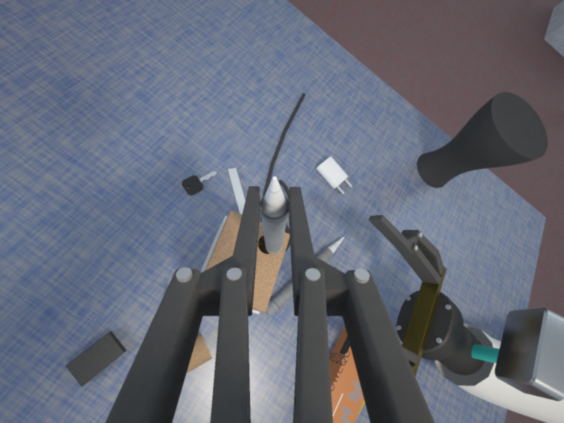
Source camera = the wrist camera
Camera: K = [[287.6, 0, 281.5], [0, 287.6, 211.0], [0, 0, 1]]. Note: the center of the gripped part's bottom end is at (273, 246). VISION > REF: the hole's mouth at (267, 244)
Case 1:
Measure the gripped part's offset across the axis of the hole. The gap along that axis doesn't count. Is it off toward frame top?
No
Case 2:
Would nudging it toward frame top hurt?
No
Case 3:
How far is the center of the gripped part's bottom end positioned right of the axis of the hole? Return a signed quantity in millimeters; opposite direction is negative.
4.9
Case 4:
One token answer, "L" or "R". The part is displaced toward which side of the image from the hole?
R
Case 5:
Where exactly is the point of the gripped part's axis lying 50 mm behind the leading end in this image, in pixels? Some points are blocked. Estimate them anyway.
(274, 234)
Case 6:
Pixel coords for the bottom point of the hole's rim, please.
(267, 254)
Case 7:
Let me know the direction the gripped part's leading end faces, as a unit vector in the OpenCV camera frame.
[-0.03, 0.29, 0.96]
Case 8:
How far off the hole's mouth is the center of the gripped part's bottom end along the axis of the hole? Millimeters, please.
Unclear at this size: probably 0 to 13 mm. A closer look would help.
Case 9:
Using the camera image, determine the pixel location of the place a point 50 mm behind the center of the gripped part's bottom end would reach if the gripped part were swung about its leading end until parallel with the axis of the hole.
(293, 235)
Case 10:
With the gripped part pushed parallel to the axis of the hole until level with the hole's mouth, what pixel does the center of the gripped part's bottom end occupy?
(272, 247)
